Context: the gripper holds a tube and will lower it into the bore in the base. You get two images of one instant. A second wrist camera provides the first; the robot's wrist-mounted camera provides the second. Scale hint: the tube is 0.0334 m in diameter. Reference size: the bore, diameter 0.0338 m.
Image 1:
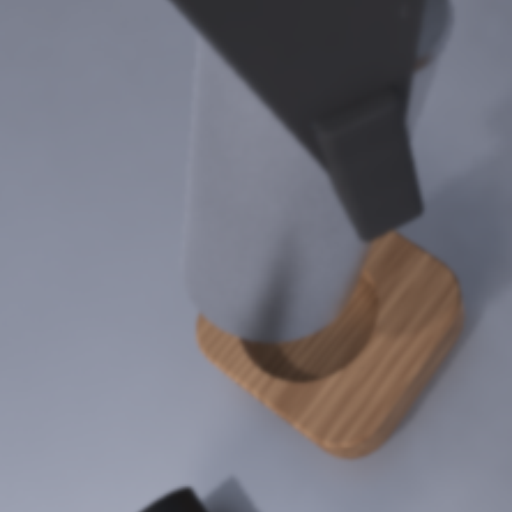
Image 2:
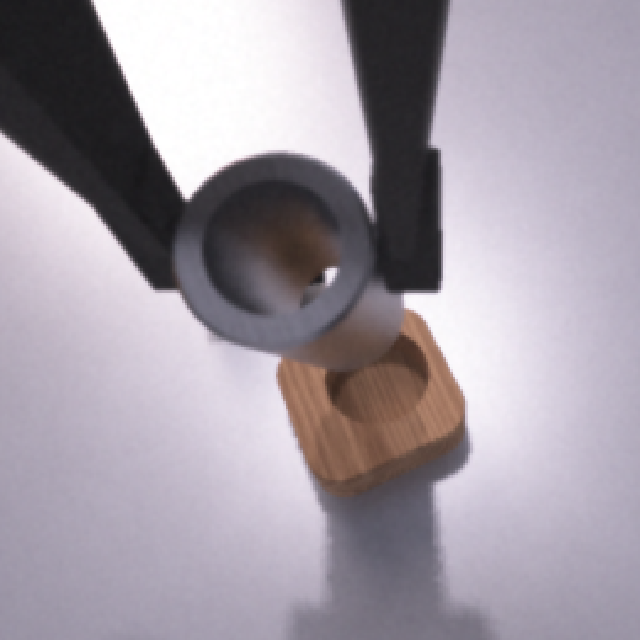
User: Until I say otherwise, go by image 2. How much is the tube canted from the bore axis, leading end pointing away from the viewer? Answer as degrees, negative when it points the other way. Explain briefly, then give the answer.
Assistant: Leading end at [342, 308]
50 mm back along its center line: [301, 272]
If it were straight, that would be at [307, 187]
The difference has a component of 70.2 px toward the viewer
At about 4.03 px/mm, that's 70.2 / 4.03 = 17.4 mm
Its rear end leans asin(17.4 / 50) = 20° that way, so its leading end points away from the viewer
=> 20
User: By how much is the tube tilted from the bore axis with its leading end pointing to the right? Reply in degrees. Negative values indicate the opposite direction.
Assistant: 6
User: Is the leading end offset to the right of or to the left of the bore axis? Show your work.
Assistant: Leading end at [342, 308], bore at [377, 375]
Gap along the axis ≈ 44.4 mm
Pushed straight in, it lands at [361, 375]
Its miss has a component of 15.3 px to the left
Scale that way ≈ 3.12 px/mm
Offset = 15.3 / 3.12 = 4.9 mm
=> Left
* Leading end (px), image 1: [273, 261]
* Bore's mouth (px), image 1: [308, 310]
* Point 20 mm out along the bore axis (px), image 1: [289, 282]
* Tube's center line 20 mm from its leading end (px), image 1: [286, 203]
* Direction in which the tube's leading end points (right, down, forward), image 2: [0.01, 0.16, 0.99]
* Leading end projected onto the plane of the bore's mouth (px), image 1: [317, 328]
